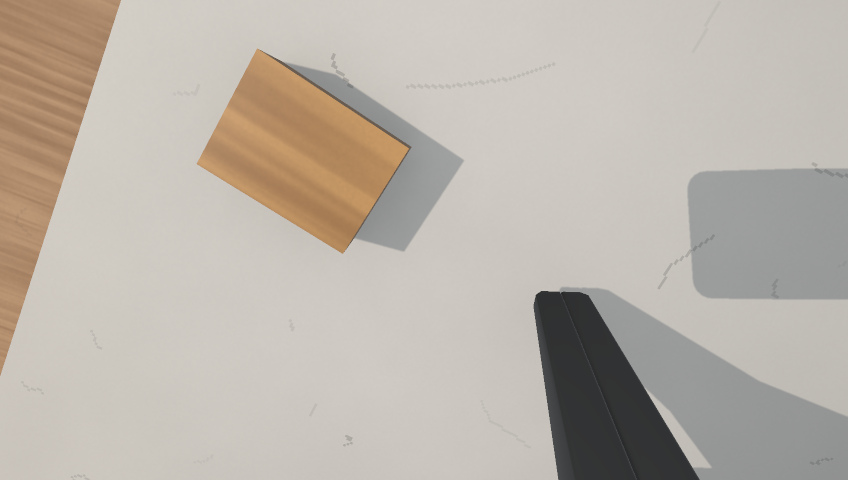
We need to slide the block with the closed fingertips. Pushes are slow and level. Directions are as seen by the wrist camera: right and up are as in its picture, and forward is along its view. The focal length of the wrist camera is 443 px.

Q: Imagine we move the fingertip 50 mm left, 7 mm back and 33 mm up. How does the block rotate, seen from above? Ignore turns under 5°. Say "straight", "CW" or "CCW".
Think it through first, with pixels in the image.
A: The push goes from (559, 297) to (328, 141).
In the image, it goes mostly left.
The center of mass is at (311, 154).
The push's line passes above the center of mass.
Pushing left, above the center of mass, turns it counterclockwise.
Answer: CCW
